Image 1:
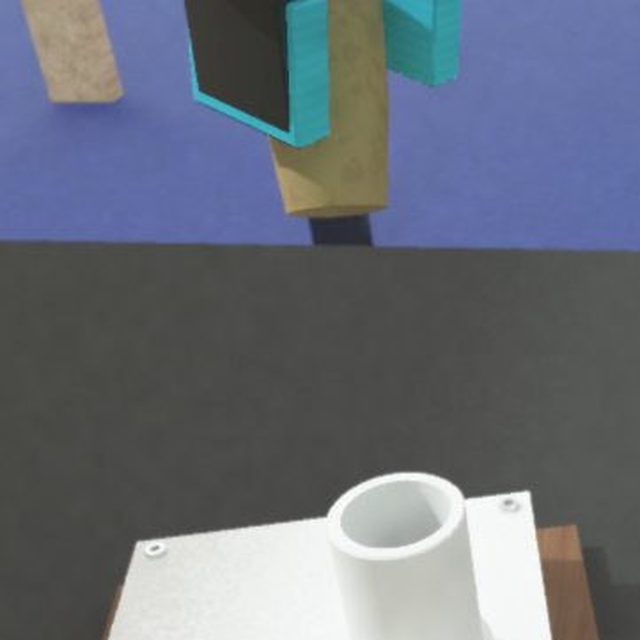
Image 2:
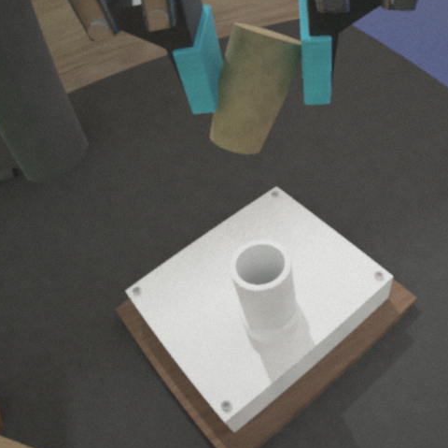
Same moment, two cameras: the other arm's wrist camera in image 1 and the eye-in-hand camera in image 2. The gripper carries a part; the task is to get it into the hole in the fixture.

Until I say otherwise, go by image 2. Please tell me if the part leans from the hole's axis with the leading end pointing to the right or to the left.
Left
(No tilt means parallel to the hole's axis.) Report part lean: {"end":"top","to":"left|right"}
{"end":"top","to":"right"}
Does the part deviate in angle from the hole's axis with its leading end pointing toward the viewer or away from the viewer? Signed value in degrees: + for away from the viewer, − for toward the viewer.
-15
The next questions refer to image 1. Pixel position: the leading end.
(337, 211)
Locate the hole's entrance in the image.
(396, 513)
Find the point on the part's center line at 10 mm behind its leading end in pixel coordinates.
(330, 148)
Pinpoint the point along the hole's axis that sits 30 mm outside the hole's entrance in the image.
(372, 376)
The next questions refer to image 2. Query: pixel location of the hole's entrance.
(260, 263)
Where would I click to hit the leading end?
(235, 142)
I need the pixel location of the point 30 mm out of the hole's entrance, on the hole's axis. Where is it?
(249, 214)
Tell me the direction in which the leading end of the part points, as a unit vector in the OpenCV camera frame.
[-0.33, 0.79, 0.51]
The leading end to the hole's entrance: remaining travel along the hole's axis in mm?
61.0 mm
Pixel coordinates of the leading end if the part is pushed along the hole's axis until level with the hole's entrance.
(259, 261)
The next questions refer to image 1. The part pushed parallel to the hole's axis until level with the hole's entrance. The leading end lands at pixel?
(391, 511)
